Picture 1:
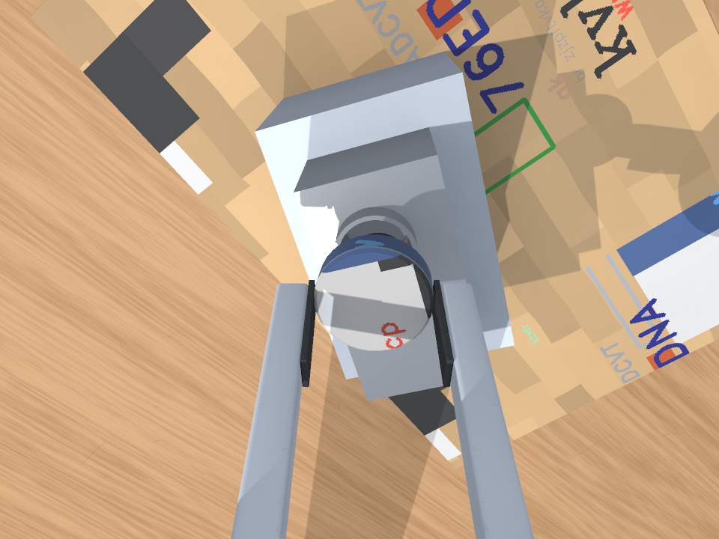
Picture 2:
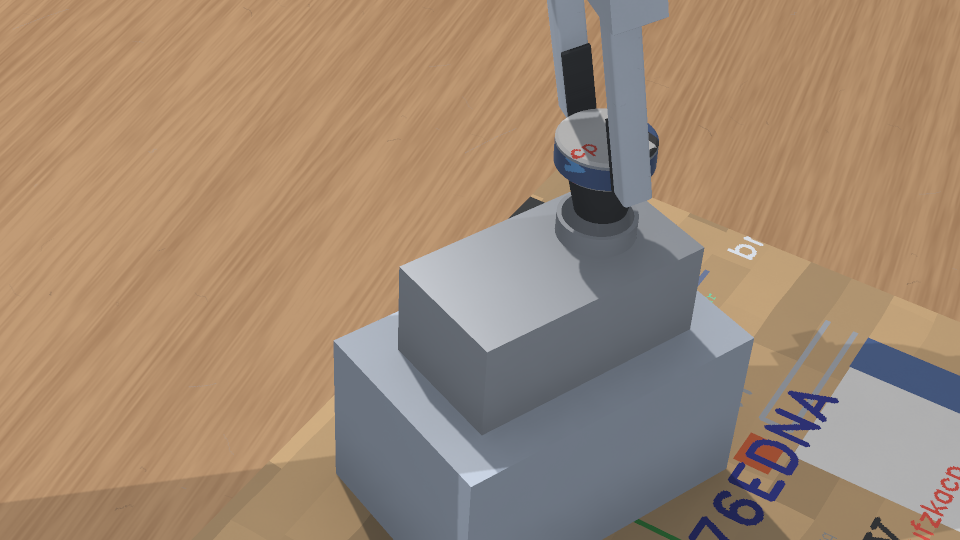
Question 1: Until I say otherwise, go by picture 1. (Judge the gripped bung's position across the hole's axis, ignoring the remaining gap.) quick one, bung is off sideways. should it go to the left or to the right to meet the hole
to the left
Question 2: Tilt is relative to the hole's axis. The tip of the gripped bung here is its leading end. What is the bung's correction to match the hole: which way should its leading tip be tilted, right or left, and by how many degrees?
Left, 3 degrees
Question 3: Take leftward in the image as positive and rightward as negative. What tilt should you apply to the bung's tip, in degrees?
3°
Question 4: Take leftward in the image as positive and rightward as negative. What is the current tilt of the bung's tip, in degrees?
-3°
